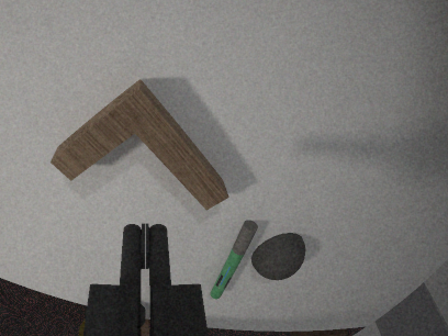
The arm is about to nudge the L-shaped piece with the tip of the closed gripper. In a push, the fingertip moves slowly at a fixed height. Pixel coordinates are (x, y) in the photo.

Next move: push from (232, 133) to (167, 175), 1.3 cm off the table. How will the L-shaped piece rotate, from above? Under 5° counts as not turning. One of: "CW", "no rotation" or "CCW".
CW
